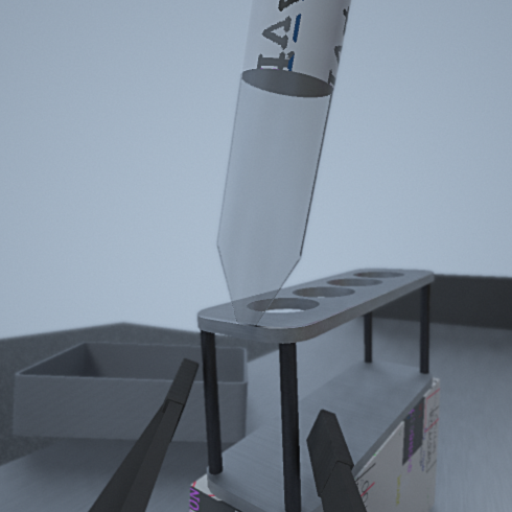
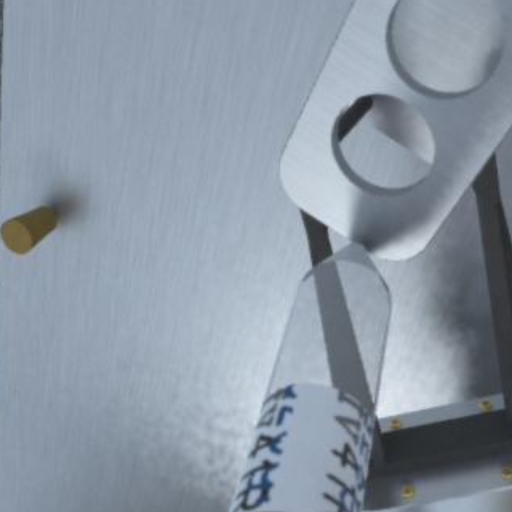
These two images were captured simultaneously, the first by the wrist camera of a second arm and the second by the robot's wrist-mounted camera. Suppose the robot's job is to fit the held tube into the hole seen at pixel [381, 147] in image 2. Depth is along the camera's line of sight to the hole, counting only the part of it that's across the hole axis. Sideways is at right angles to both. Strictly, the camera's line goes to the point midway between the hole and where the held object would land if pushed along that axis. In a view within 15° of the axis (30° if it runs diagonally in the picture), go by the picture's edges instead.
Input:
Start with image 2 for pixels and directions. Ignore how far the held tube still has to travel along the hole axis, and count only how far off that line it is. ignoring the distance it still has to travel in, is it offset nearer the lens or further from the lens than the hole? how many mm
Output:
further from the lens, 28 mm

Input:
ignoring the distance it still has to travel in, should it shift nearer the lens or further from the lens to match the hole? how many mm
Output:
nearer the lens, 28 mm

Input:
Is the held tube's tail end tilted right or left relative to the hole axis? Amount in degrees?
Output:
right, 12.4°

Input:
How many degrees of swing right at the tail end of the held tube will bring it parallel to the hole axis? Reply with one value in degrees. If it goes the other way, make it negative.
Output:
-12.4
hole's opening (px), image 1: (282, 304)
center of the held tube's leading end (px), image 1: (246, 322)
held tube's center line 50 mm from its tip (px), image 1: (278, 136)
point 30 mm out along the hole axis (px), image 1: (279, 217)
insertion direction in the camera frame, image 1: [0.04, 0.99, 0.12]
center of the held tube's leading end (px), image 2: (355, 252)
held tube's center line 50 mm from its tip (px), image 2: (325, 384)
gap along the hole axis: 1 mm
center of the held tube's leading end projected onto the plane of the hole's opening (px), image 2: (356, 250)
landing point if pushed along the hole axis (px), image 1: (246, 325)

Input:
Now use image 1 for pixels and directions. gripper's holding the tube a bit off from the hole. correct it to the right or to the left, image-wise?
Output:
to the right

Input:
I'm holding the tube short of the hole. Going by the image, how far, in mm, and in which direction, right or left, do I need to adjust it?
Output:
11 mm, right
